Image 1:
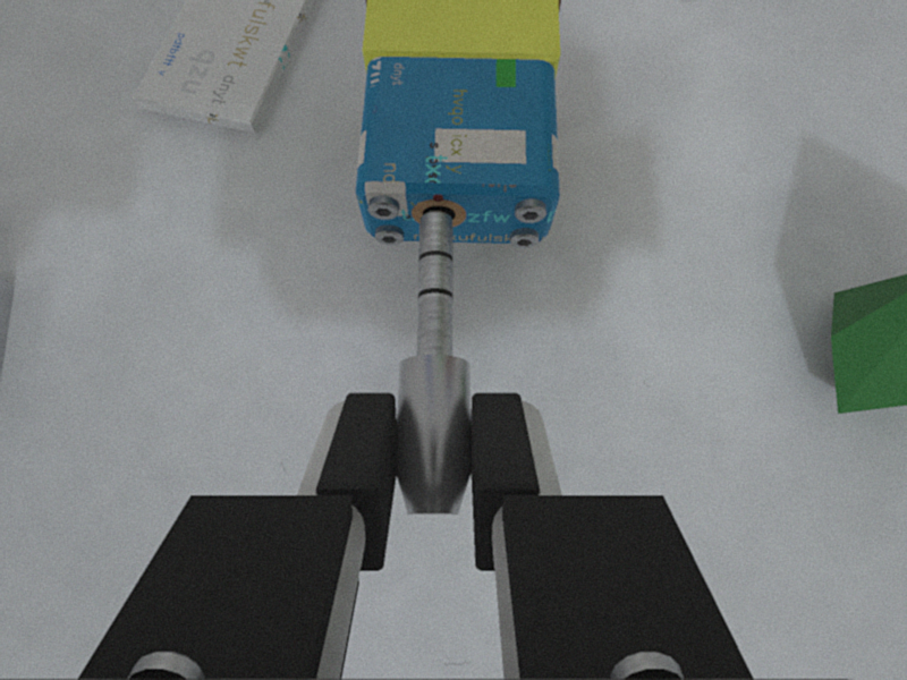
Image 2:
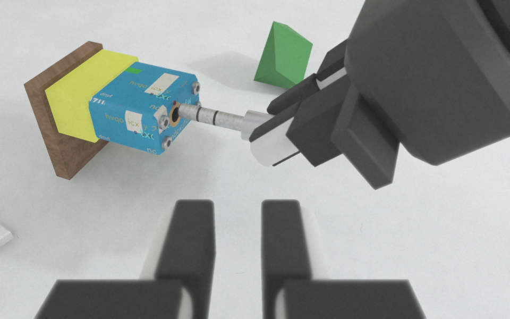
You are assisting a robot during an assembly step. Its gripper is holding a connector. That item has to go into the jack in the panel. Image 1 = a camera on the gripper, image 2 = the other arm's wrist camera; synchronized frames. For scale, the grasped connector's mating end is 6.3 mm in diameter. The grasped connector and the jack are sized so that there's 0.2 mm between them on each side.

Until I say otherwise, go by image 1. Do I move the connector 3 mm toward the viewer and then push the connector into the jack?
Not yet. That move goes the wrong way. Move the connector 3 mm away from the viewer. Then slide it straight in.
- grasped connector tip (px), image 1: (436, 216)
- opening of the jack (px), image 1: (439, 214)
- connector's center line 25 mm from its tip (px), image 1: (434, 338)
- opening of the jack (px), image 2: (175, 114)
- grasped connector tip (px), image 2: (180, 109)
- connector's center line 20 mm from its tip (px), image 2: (223, 119)
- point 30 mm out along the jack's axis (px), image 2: (239, 130)
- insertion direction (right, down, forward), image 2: [-0.93, -0.25, 0.27]
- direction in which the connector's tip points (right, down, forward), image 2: [-0.94, -0.23, 0.25]
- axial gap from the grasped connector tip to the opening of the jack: 3 mm
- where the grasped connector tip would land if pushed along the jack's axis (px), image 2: (174, 108)
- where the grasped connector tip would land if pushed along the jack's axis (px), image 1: (436, 204)

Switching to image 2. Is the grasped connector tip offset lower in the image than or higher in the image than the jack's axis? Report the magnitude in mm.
2 mm higher

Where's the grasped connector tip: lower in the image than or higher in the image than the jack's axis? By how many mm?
2 mm higher

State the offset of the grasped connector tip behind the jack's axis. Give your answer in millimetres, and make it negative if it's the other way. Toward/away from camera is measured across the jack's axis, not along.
-2

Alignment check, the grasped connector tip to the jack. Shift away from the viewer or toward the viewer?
away
